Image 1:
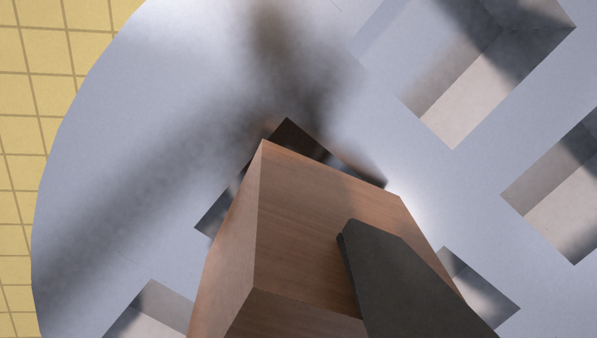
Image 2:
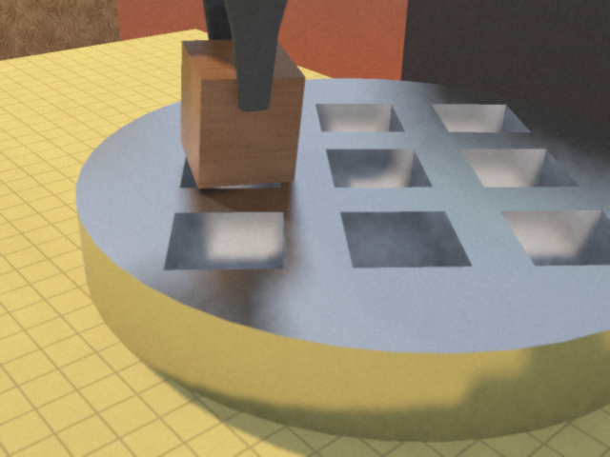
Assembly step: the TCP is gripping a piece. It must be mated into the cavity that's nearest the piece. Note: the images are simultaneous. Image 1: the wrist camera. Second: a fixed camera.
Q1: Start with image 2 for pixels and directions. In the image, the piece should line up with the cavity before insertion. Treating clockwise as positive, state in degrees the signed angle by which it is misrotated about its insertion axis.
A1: -15°

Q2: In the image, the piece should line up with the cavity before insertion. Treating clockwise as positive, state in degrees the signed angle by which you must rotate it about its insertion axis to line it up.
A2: +15°

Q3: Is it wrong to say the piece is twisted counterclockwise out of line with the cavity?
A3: No

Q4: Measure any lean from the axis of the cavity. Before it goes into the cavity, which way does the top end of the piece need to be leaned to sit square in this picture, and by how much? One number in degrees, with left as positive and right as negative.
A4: 4°

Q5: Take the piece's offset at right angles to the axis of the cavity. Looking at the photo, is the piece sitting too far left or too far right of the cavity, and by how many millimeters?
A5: Too far right, 1.8 mm

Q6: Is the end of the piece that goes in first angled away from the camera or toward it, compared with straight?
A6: away

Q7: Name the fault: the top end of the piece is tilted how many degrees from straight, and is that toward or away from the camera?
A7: 5 degrees toward the camera

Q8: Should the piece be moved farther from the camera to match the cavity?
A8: Yes
